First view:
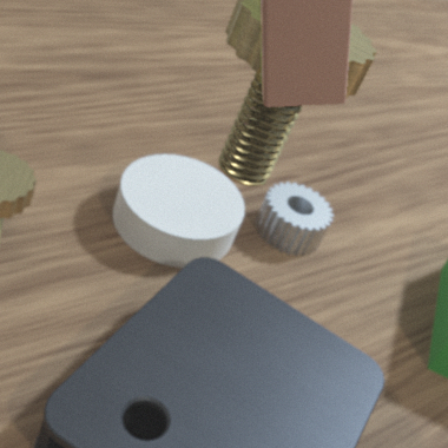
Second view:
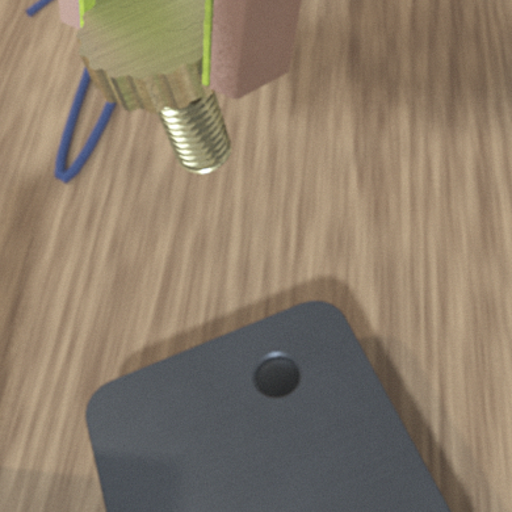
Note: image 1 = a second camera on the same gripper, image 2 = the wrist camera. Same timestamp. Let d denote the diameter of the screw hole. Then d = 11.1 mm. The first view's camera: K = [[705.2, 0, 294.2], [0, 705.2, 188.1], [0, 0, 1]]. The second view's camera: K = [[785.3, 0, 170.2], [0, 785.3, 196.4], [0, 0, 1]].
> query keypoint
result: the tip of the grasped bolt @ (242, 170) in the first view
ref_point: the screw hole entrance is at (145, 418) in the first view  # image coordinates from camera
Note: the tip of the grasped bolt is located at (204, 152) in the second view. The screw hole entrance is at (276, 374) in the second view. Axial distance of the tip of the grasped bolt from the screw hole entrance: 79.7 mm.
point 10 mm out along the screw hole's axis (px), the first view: (155, 394)
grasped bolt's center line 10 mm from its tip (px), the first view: (262, 126)
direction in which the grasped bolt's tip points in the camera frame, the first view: [-0.39, 0.77, 0.51]
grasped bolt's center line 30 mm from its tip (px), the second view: (156, 20)
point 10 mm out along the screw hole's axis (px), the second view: (269, 354)
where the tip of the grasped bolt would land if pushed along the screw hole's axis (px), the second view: (279, 371)
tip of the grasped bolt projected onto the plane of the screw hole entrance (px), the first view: (141, 417)

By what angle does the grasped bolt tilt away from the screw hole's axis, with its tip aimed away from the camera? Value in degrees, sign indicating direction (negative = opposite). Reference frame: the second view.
+4

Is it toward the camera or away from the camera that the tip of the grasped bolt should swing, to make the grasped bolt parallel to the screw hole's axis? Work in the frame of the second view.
toward

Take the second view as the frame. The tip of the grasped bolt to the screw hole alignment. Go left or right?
left

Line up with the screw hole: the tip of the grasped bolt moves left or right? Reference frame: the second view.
left

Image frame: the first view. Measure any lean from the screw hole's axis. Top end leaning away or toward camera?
away

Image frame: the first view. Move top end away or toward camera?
toward
